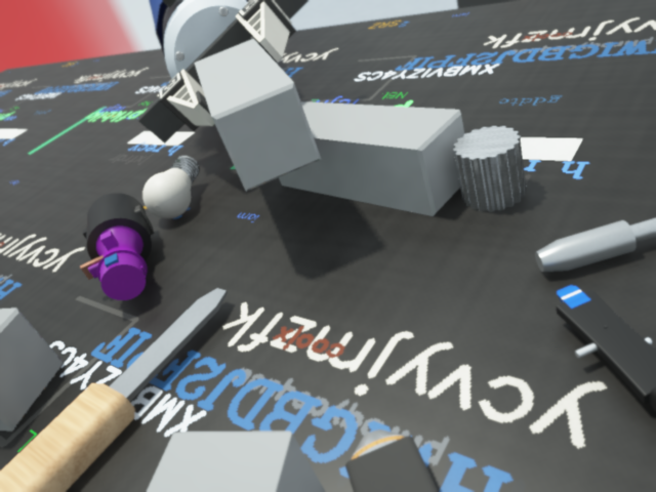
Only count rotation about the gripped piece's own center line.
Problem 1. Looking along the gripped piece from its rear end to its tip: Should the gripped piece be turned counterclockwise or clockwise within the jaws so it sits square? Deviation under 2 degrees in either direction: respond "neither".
clockwise
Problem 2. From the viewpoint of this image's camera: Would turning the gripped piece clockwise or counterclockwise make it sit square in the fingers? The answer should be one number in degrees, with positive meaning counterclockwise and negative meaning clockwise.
22
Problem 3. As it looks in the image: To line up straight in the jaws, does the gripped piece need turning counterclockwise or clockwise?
counterclockwise
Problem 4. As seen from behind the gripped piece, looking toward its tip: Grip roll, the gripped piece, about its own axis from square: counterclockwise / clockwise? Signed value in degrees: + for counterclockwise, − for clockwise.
22
